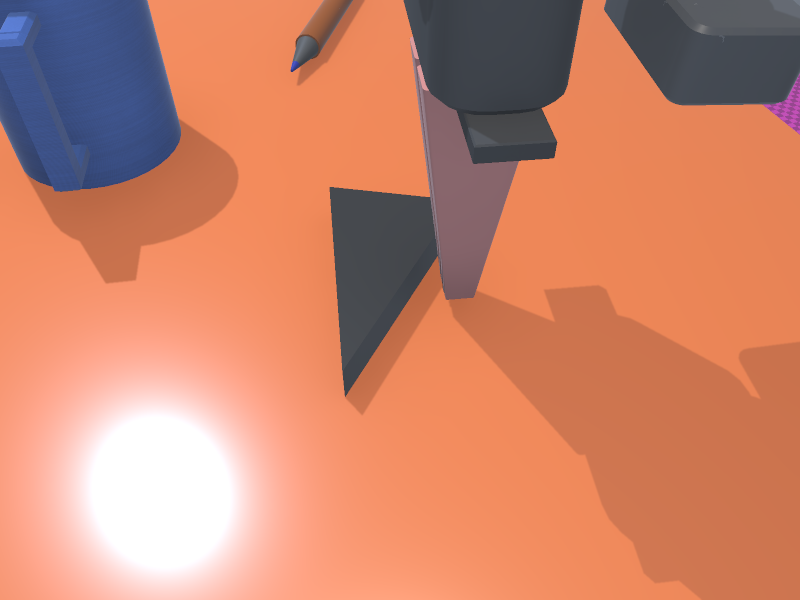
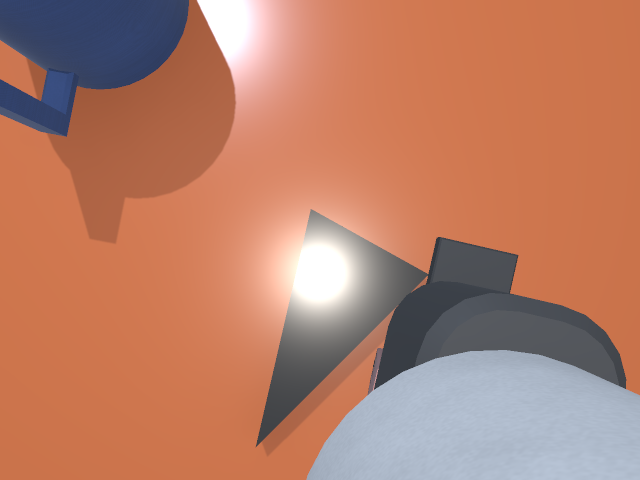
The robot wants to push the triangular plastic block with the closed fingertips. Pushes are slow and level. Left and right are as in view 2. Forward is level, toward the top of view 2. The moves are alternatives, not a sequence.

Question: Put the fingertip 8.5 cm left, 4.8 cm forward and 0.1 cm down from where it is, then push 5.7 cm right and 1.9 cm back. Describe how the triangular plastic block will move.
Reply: It slides along with almost no turn.

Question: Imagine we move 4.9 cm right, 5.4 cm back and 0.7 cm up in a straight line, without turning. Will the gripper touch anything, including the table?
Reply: No.

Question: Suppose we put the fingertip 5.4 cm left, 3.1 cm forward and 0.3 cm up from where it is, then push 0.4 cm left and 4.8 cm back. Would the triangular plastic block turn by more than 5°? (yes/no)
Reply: no

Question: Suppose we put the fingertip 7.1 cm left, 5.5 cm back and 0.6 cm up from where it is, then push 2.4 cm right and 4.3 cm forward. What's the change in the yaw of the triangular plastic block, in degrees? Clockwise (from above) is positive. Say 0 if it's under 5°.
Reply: 0

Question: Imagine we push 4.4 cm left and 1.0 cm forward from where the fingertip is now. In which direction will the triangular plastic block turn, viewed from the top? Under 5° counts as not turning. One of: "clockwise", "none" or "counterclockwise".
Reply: clockwise

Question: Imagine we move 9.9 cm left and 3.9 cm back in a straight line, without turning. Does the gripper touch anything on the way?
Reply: Yes.
